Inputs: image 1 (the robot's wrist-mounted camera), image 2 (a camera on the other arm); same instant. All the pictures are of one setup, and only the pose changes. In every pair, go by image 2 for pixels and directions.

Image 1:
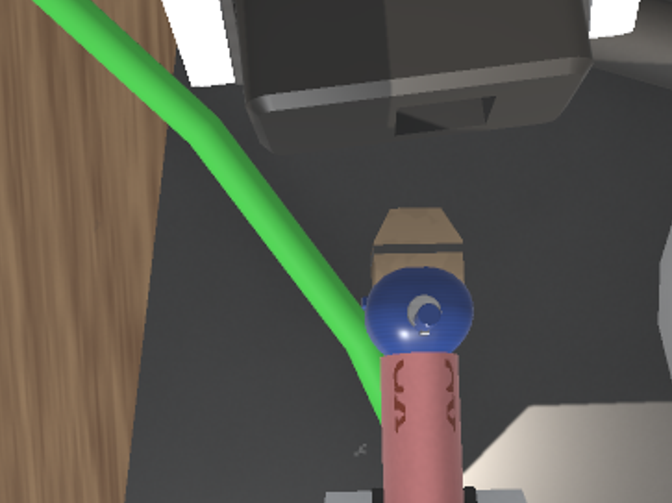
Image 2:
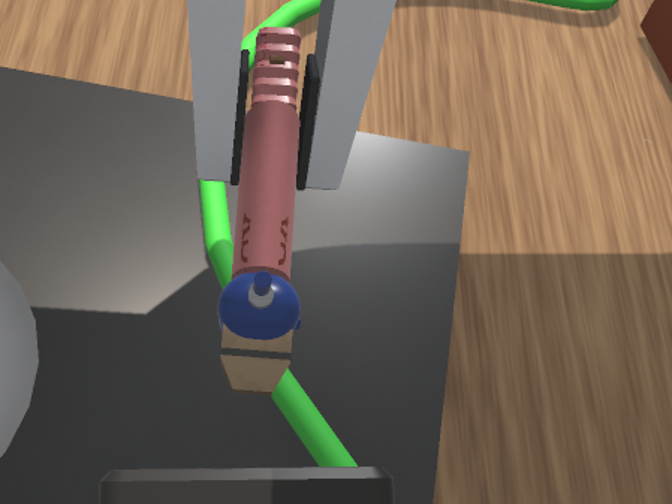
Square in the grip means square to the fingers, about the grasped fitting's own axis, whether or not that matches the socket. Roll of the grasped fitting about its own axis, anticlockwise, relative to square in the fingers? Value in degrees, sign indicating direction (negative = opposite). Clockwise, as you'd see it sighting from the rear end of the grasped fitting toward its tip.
-2

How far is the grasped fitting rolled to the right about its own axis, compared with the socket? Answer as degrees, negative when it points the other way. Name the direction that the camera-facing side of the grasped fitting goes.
-2

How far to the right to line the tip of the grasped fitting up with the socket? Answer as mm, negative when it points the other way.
-4.9

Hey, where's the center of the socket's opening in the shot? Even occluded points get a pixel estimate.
[220, 468]

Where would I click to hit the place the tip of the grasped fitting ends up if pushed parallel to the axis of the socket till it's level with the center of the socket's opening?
[254, 467]

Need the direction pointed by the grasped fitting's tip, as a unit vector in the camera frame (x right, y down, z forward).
[-0.09, 0.98, -0.19]

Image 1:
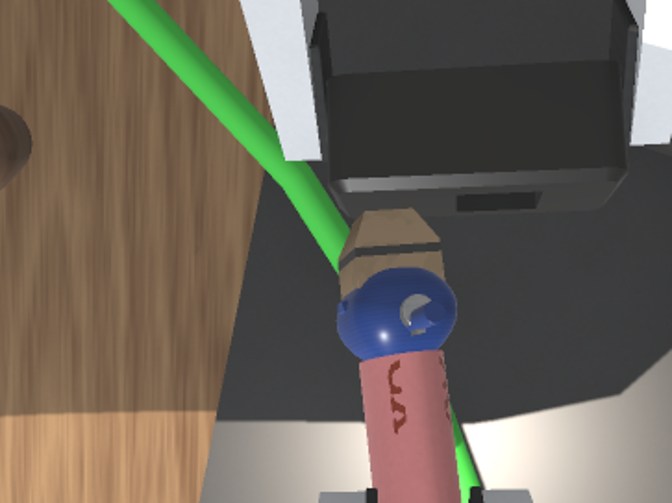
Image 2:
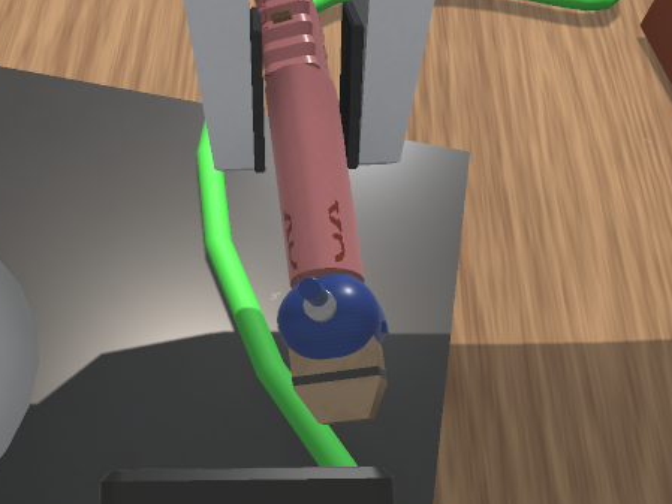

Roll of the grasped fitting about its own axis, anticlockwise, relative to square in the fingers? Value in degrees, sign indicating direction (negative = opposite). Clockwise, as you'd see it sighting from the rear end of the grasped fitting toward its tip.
-13

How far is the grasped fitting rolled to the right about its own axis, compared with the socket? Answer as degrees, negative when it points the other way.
-18

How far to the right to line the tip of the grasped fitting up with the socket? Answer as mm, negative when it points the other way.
-16.9

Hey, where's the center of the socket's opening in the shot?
[220, 468]

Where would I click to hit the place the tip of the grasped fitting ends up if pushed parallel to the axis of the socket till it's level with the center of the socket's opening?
[349, 467]

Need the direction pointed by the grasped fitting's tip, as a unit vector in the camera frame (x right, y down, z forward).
[0.10, 0.98, -0.20]

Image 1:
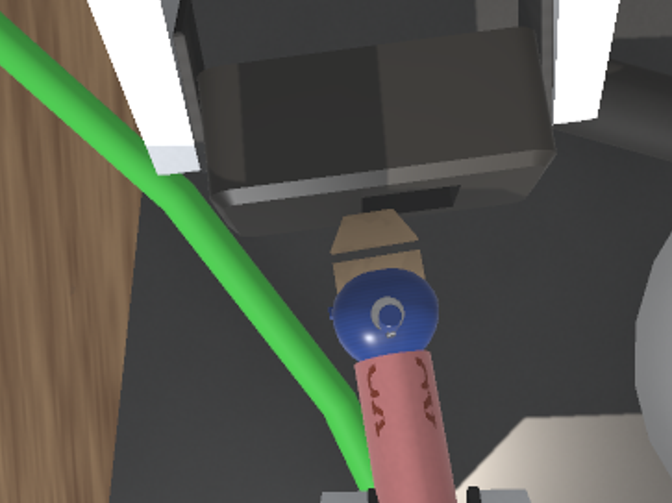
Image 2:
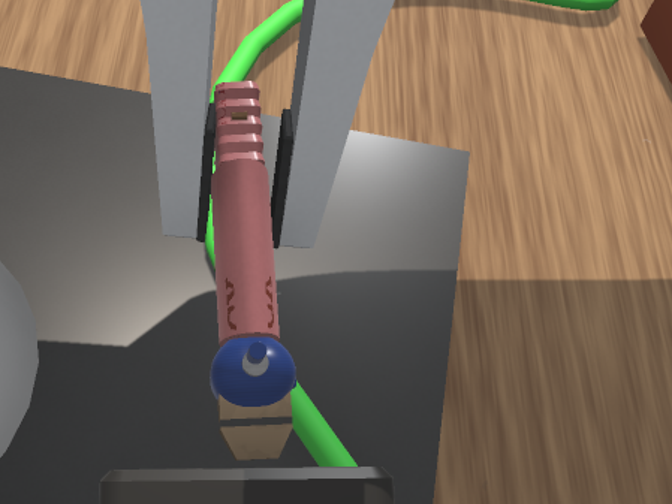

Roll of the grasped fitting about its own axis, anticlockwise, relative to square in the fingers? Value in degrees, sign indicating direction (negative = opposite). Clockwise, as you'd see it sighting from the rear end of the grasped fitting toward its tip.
0

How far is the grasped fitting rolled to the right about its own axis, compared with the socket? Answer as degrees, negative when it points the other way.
0

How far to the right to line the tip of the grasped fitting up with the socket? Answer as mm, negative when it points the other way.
-5.2

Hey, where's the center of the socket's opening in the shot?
[220, 468]

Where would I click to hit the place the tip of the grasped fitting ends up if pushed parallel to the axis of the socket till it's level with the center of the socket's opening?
[256, 467]

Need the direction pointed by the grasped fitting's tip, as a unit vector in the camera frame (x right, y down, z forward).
[0.05, 0.98, -0.20]

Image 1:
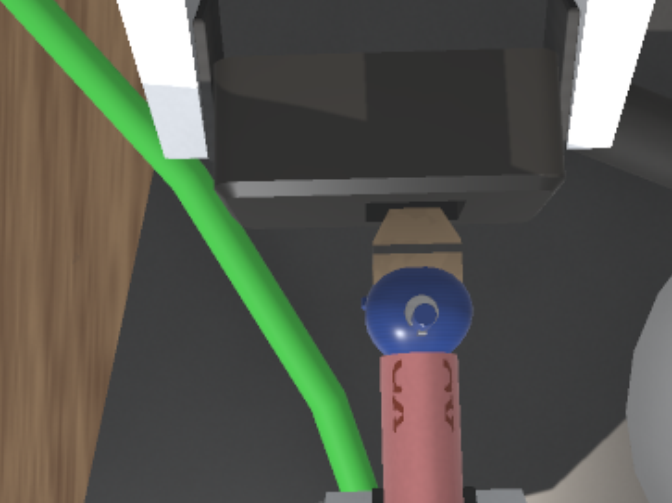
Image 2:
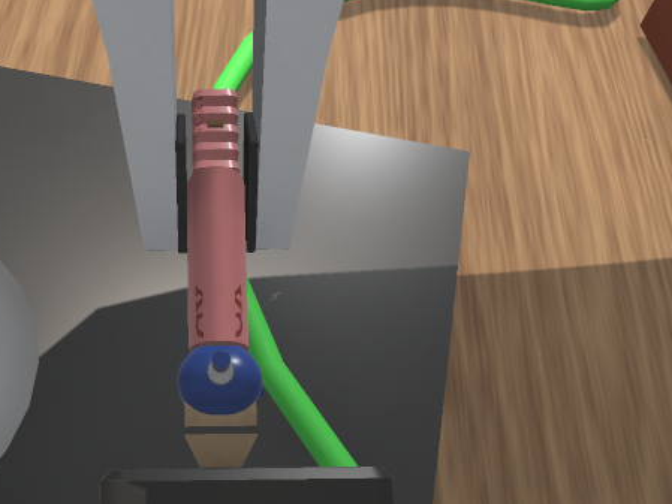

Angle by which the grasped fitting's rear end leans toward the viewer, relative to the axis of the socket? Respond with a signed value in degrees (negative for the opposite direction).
0

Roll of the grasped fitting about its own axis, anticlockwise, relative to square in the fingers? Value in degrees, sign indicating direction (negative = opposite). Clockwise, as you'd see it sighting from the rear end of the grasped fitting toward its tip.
0

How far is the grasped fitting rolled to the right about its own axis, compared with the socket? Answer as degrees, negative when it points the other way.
0

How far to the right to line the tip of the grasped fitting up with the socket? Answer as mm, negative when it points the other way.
0.0

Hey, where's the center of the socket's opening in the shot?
[220, 468]

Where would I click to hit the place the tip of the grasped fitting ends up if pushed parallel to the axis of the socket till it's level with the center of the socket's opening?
[220, 468]

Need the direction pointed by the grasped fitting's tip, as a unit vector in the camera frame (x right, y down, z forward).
[0.01, 0.98, -0.20]
